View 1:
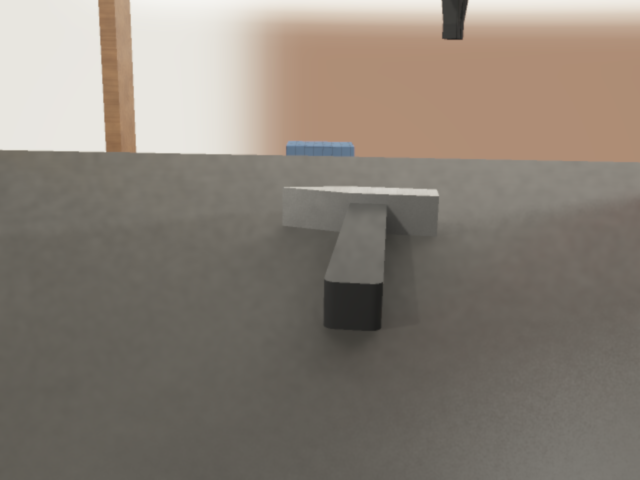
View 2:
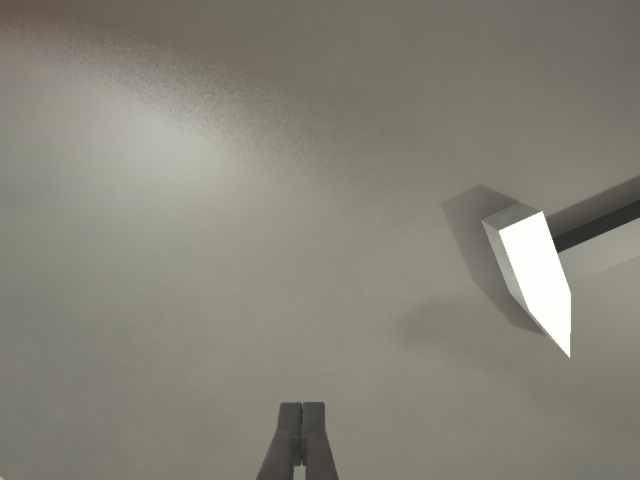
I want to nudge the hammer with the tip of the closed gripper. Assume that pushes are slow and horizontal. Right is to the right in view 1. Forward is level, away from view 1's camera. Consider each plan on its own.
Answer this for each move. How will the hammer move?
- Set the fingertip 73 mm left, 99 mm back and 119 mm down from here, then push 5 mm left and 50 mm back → It slides along with almost no turn.
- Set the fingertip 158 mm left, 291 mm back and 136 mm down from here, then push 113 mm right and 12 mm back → It slides, and turns counterclockwise by about 25° (seen from above).
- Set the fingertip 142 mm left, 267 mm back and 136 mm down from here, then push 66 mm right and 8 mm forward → It slides, and turns counterclockwise by about 20° (seen from above).
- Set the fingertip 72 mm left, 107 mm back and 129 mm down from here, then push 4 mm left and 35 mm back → It slides along with almost no turn.
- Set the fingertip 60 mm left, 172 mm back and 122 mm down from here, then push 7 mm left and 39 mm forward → It slides, and turns counterclockwise by about 25° (seen from above).
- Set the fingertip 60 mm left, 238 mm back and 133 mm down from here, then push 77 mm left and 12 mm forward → It slides, and turns clockwise by about 35° (seen from above).
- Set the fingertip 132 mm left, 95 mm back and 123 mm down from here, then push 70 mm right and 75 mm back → It slides, and turns counterclockwise by about 40° (seen from above).
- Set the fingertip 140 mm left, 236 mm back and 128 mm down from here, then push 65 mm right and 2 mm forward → It slides, and turns counterclockwise by about 20° (seen from above).
